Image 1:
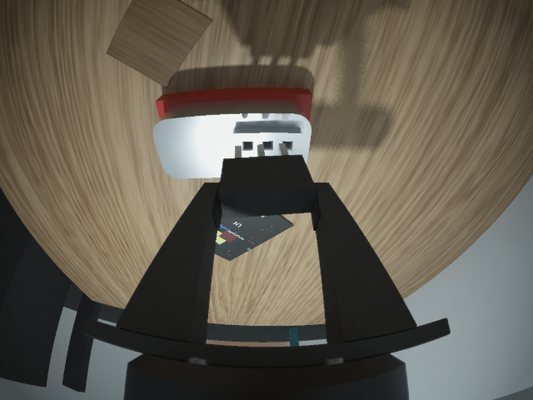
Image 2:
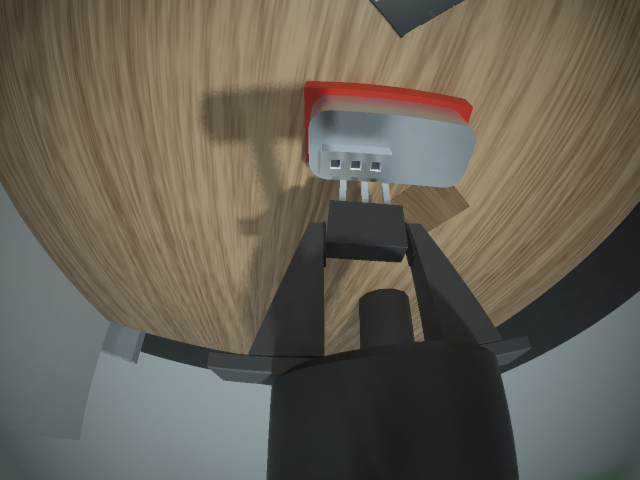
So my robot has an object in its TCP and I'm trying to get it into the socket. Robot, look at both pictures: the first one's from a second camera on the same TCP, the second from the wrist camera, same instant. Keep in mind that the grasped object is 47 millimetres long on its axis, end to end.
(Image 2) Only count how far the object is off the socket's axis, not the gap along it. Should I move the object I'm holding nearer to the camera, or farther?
I should move it nearer.
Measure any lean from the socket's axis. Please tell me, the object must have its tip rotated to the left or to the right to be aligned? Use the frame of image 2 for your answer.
To the left.
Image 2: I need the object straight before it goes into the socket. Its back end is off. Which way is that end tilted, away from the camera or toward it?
Away from the camera.
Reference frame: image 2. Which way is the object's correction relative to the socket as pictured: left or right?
Left
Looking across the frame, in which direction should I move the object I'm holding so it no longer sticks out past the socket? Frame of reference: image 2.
To the left.
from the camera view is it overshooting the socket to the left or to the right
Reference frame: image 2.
to the right
